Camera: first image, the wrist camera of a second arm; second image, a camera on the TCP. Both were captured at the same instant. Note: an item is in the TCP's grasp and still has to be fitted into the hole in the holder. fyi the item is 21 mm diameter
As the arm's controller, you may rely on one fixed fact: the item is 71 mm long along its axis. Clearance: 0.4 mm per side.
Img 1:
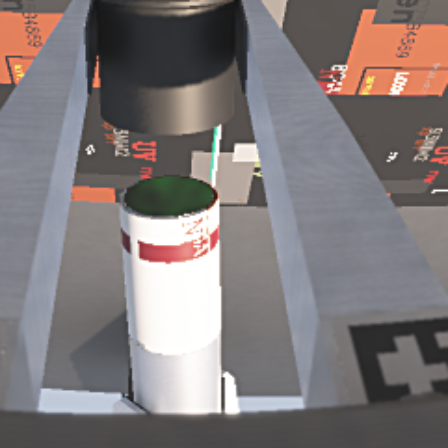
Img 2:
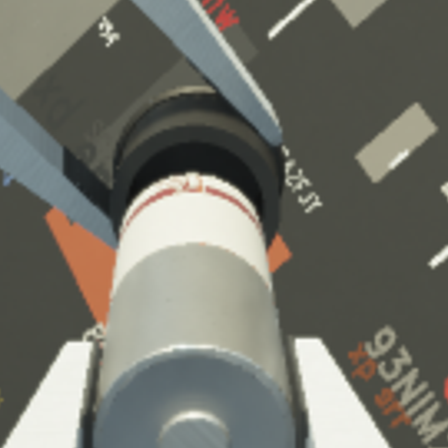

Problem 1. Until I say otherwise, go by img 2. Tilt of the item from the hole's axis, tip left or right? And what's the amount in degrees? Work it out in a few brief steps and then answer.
Tip at [191, 243]
50 mm back along its center line: [193, 370]
If it were straight, that would be at [177, 370]
The difference has a component of 15.4 px right
At about 8.77 px/mm, that's 15.4 / 8.77 = 1.8 mm
Its back end leans asin(1.8 / 50) = 2° that way, so its tip points left
Answer: 2 degrees left

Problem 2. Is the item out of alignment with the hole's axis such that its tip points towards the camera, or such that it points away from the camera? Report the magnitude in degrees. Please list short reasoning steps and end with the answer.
If it were straight, the item would be seen about 17° from end-on
It's seen about 17° from end-on
Its back end leans 17 - 17 = 0°
Answer: 0 degrees
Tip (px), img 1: [168, 195]
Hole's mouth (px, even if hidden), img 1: [167, 110]
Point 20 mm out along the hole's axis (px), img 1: [168, 199]
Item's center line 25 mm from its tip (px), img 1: [172, 293]
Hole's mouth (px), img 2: [194, 208]
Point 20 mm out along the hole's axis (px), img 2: [190, 245]
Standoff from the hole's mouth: 19.3 mm
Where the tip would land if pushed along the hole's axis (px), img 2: [195, 208]
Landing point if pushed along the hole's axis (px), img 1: [167, 110]
